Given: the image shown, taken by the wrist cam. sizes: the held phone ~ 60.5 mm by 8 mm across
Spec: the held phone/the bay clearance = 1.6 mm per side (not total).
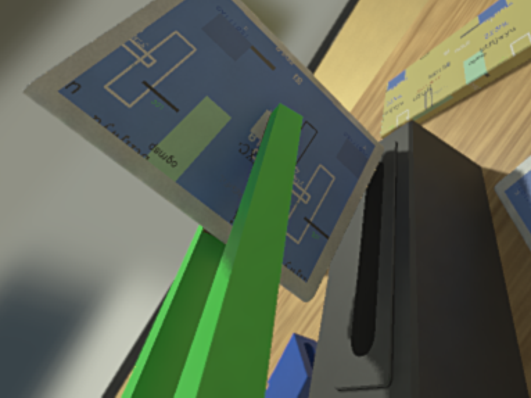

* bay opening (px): (370, 239)
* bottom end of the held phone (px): (347, 213)
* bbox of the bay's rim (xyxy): [350, 161, 384, 356]
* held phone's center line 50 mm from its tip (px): (247, 123)
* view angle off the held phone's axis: 57.7 degrees
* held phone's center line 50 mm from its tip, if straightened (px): (226, 149)
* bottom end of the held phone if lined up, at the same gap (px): (351, 230)
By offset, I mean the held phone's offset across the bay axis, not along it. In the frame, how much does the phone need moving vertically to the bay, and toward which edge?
4.5 mm, toward the bottom edge
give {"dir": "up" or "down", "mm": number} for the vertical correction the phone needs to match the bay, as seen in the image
{"dir": "down", "mm": 4.5}
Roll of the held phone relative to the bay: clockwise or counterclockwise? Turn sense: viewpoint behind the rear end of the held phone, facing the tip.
clockwise
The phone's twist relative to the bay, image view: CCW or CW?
CW
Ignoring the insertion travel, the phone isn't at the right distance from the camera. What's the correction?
Bring it closer to the camera.
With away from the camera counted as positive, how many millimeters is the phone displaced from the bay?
7.1 mm
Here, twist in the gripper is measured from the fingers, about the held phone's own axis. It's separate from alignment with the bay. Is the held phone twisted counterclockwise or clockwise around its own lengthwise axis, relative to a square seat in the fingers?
clockwise
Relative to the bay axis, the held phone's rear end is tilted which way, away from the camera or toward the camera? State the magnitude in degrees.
toward, 3.8 degrees
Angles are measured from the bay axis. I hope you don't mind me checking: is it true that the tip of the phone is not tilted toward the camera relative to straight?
Yes
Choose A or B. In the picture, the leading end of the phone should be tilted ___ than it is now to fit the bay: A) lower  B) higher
B
